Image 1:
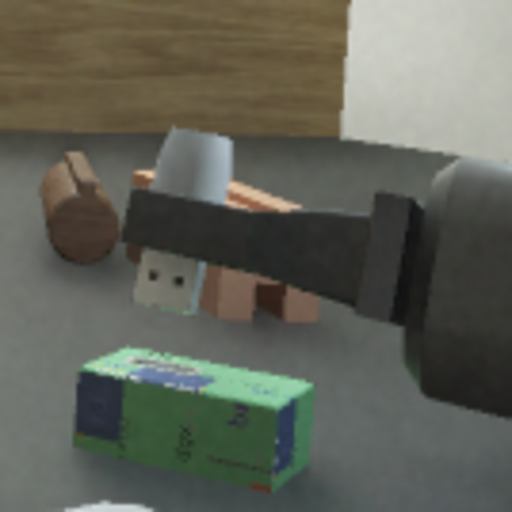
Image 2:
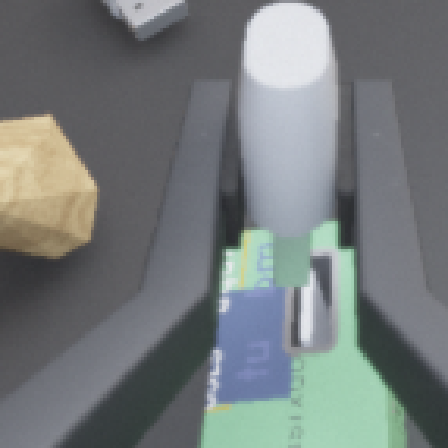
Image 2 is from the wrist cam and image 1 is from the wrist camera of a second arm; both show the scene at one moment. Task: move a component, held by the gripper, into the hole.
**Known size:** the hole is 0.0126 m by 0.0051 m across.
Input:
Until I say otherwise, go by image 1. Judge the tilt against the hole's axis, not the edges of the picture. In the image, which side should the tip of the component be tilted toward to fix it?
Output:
Right
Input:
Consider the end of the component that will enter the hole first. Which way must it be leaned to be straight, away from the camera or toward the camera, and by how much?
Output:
Away from the camera, 10°
